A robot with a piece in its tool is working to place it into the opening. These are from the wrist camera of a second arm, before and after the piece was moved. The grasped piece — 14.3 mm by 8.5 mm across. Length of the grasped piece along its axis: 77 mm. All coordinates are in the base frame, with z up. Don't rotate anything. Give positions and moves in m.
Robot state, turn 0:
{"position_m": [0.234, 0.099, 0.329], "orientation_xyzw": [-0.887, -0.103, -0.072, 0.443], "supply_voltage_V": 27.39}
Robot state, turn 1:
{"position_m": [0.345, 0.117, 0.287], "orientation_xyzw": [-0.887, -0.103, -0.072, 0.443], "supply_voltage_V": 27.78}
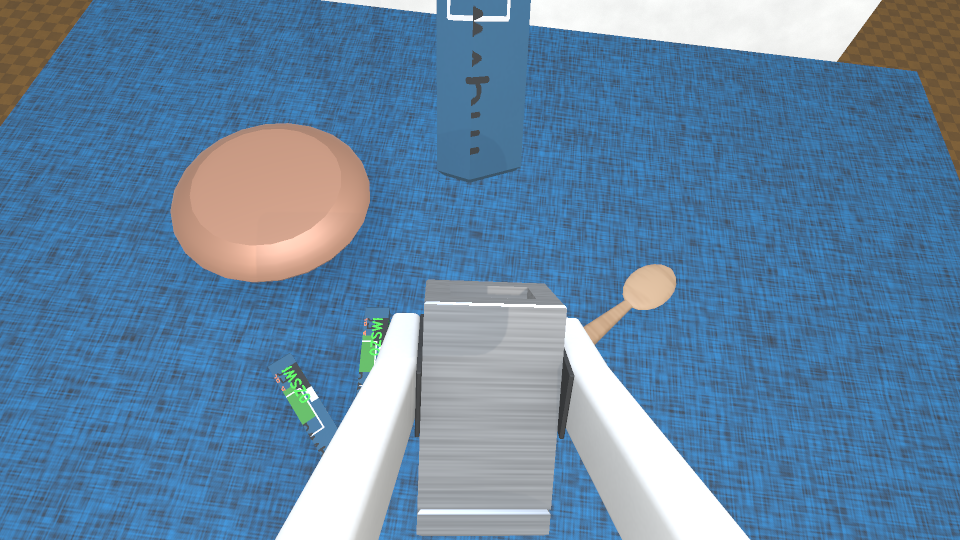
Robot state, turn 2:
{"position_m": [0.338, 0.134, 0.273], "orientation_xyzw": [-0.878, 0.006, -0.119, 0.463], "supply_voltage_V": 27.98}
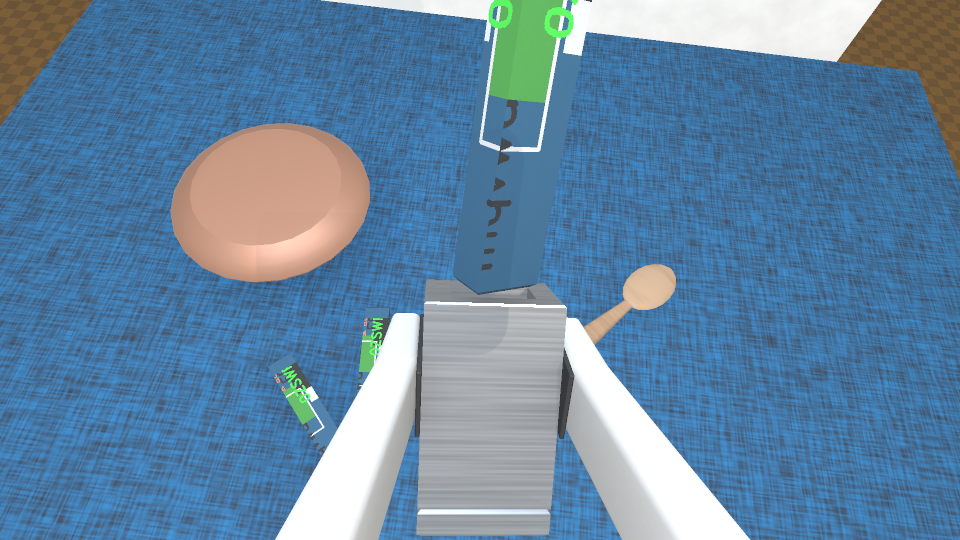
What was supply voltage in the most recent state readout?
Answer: 27.98 V

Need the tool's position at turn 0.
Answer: [0.234, 0.099, 0.329]
